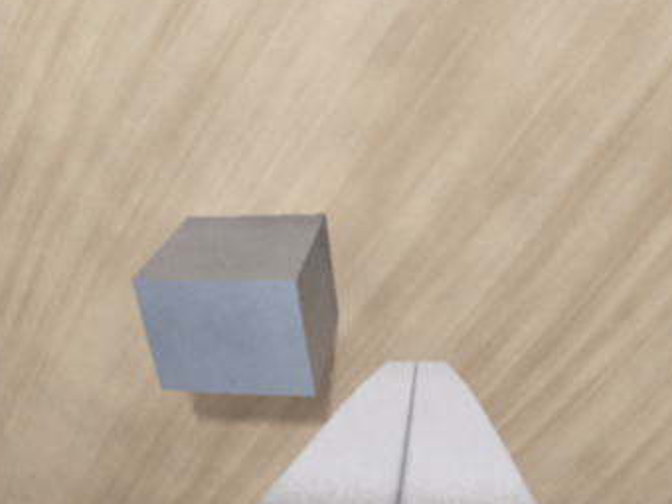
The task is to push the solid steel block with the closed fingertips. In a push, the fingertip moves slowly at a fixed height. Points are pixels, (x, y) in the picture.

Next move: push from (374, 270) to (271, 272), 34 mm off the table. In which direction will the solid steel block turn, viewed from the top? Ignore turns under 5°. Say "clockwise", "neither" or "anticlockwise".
anticlockwise
